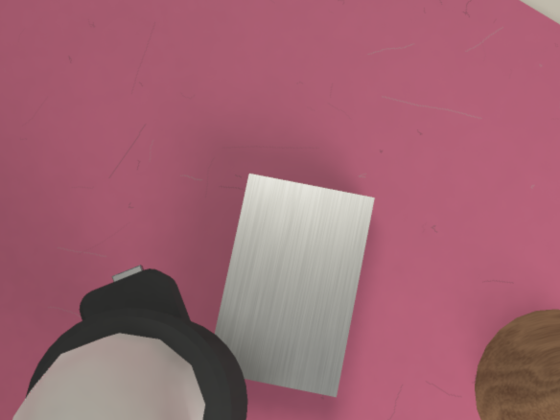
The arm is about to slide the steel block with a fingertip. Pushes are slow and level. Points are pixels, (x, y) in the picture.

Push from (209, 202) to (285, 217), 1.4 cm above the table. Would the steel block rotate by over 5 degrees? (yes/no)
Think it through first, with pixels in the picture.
In the picture, it goes mostly right.
The center of mass is at (293, 285).
The push's line passes above the center of mass.
Pushing right, above the center of mass, turns it clockwise.
Answer: yes
